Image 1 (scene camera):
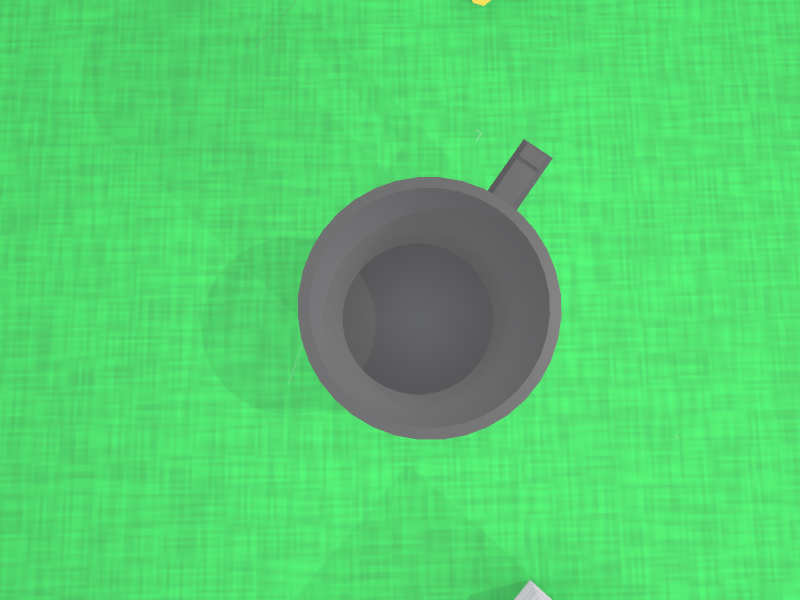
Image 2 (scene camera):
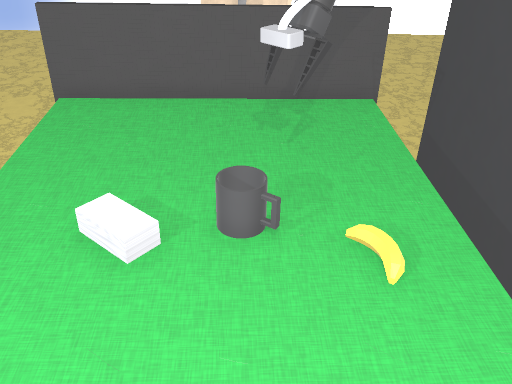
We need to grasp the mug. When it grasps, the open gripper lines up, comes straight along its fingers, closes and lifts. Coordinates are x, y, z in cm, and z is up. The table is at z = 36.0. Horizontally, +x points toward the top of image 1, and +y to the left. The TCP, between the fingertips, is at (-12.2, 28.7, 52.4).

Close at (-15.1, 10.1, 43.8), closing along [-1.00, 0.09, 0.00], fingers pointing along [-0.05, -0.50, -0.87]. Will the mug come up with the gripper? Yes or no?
Yes
